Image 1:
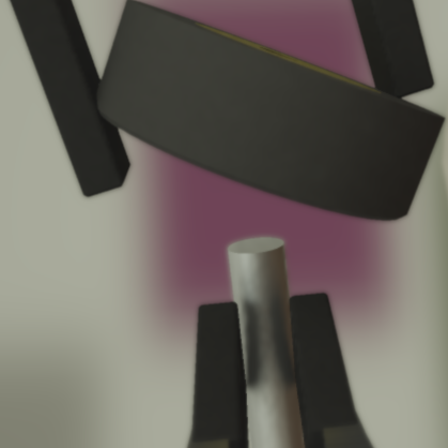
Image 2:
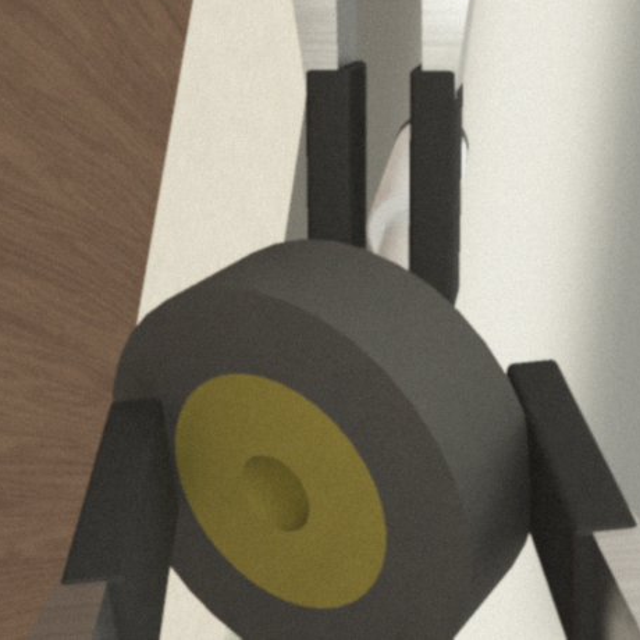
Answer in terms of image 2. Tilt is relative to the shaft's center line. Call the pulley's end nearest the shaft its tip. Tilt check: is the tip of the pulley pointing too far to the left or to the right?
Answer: right
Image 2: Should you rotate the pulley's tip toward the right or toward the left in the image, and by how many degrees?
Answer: Toward the left, 25°
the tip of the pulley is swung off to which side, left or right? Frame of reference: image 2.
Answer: right
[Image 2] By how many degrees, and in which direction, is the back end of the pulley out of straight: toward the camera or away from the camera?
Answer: 8°, away from the camera
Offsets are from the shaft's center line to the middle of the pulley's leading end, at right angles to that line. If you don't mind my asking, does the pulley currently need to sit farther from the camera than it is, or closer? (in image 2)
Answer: closer
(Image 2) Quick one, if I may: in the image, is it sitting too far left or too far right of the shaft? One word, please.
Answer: left
